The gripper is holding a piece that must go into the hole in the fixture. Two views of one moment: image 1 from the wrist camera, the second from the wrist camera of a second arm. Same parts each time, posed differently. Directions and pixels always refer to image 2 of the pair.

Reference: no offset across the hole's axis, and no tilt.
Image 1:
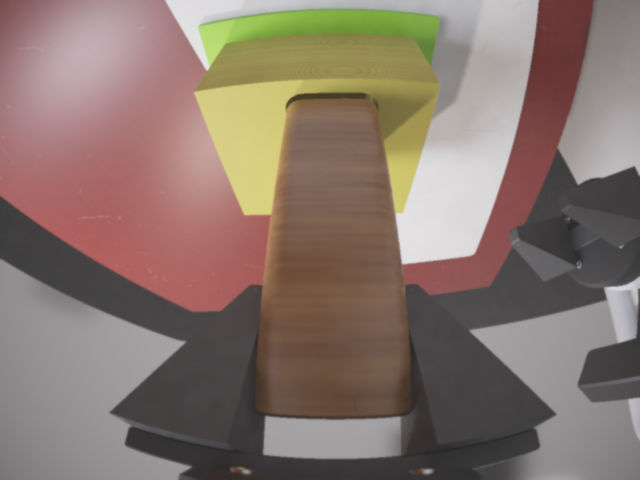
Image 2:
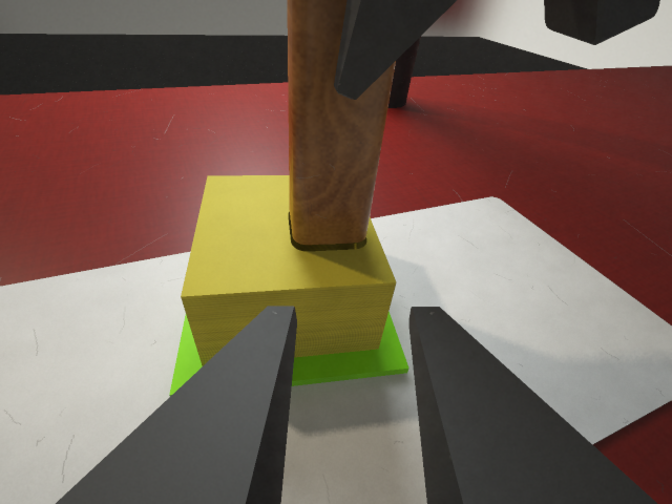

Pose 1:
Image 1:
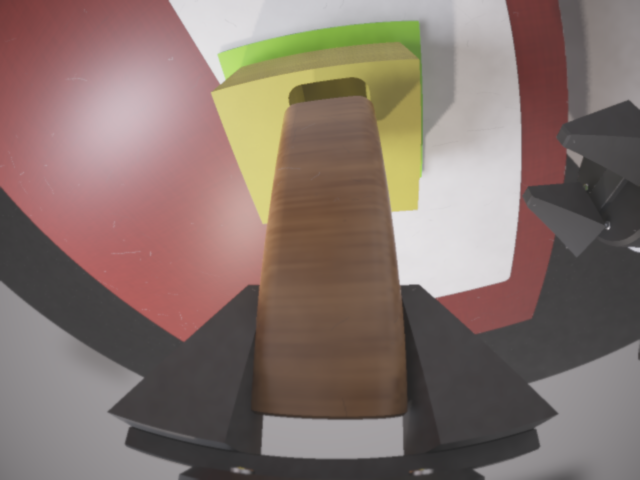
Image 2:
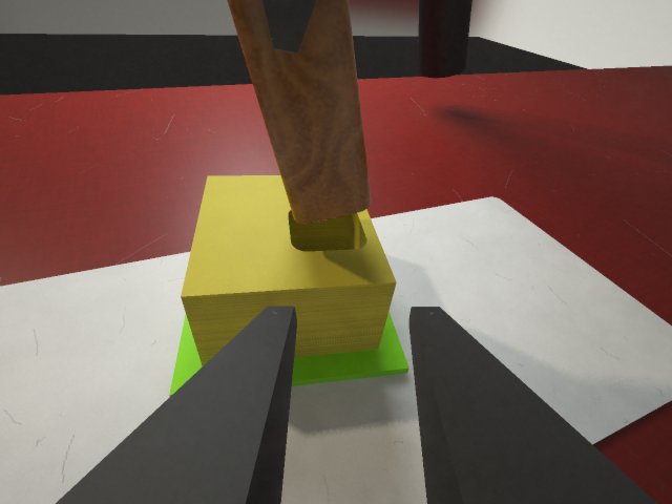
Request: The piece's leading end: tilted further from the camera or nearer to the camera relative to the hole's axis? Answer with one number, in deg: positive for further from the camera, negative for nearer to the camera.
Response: 3
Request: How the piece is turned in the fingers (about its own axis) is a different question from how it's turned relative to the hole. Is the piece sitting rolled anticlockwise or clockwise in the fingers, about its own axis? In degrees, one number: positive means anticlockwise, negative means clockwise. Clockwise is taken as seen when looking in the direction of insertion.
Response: 7
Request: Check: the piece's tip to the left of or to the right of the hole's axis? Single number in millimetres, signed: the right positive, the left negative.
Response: 1
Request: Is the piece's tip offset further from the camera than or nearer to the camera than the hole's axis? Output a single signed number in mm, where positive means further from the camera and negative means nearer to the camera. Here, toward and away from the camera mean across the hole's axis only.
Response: -1
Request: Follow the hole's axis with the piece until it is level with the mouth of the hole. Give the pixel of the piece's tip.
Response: (327, 227)

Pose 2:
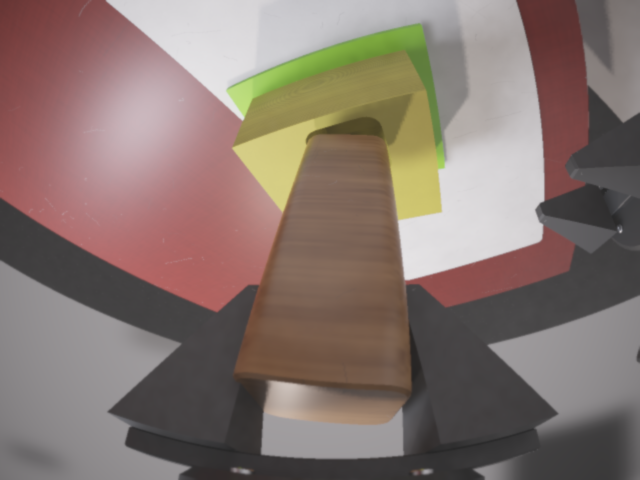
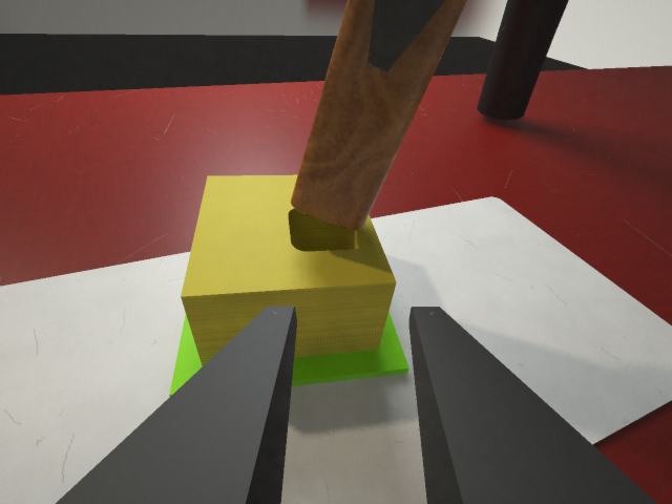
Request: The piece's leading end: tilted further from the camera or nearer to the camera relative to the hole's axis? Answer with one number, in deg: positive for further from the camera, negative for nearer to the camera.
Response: -2
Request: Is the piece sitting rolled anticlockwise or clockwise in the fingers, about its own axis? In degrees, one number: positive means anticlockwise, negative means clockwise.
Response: 1
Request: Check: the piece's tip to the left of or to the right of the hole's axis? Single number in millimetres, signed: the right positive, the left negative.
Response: 1
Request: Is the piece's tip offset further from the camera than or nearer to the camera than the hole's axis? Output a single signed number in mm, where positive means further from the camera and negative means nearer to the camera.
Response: 2
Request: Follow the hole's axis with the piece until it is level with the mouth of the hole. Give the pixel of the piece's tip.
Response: (328, 224)
